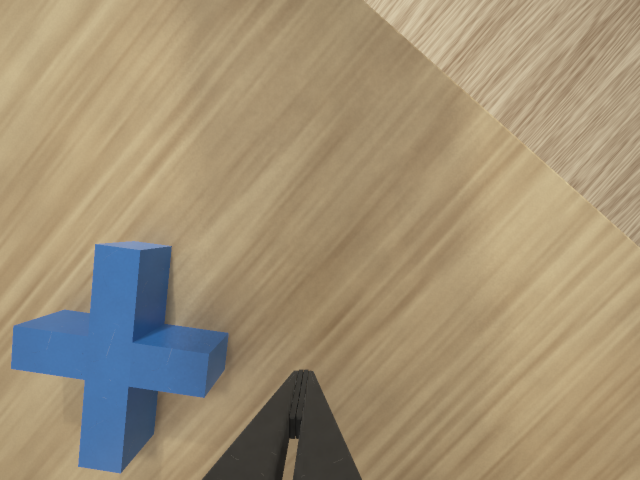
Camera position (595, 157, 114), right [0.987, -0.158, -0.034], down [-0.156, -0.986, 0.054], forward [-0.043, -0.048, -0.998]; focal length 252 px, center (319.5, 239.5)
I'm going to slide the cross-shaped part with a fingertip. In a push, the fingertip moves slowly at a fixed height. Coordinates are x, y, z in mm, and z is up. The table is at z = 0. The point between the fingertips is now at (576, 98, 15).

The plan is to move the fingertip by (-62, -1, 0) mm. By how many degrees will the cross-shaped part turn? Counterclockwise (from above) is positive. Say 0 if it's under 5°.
-19

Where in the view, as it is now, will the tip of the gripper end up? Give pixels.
(157, 399)

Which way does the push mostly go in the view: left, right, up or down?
left

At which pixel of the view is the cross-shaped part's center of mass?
(127, 349)

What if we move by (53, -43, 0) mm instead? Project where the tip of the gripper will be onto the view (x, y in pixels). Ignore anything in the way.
(449, 462)

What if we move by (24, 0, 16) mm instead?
(368, 397)

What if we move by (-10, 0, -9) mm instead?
(284, 368)
